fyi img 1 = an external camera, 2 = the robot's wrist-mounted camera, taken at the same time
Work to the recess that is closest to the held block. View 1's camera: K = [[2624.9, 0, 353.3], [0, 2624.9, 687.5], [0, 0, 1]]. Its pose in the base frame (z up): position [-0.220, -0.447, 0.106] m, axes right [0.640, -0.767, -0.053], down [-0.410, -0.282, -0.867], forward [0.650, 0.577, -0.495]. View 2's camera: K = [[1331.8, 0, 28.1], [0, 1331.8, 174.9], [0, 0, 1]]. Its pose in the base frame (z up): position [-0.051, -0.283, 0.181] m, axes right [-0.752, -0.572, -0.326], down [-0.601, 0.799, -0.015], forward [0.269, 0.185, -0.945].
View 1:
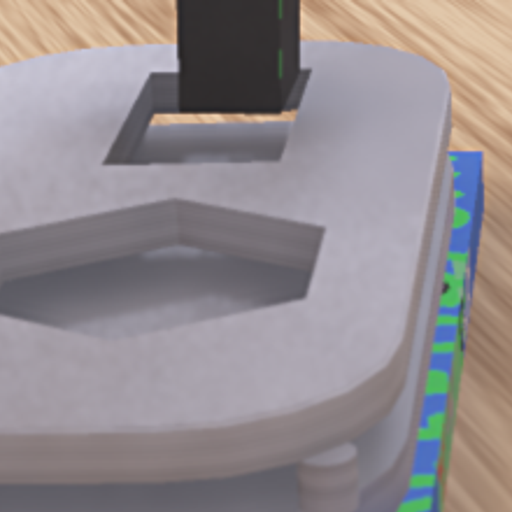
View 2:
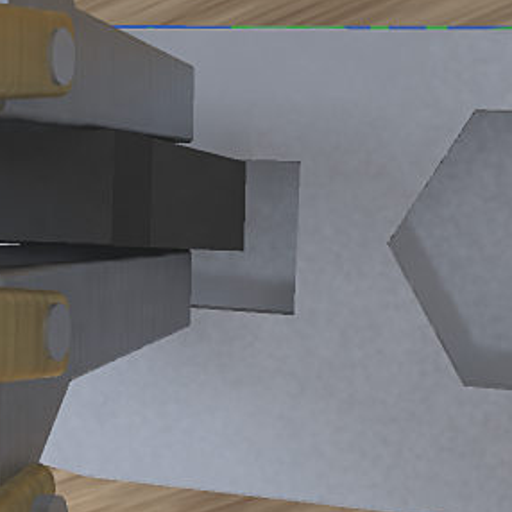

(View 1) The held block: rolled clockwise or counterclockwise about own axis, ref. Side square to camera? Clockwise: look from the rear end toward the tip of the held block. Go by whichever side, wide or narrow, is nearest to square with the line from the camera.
clockwise
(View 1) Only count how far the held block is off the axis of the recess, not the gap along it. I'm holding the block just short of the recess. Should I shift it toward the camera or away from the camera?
I should shift it toward the camera.
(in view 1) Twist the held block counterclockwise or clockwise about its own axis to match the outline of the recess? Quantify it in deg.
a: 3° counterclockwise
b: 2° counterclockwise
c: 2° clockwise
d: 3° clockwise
c
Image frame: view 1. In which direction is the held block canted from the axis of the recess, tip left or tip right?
left
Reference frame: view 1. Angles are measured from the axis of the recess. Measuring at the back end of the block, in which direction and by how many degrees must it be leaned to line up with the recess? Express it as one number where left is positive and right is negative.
+4°
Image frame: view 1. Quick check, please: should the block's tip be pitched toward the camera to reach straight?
No
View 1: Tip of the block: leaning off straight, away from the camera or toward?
Toward
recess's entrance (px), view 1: [211, 114]
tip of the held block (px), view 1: [242, 92]
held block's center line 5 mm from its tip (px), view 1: [241, 44]
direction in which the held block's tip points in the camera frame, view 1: [0.00, 0.92, 0.40]
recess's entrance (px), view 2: [165, 231]
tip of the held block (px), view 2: [148, 204]
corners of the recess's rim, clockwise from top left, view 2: [44, 152], [300, 161], [294, 315], [38, 296]
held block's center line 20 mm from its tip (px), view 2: [84, 196]
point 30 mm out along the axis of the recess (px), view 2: [97, 238]
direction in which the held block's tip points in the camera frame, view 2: [0.43, 0.06, 0.90]
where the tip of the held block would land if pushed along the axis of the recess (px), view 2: [152, 204]
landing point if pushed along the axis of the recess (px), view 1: [243, 108]
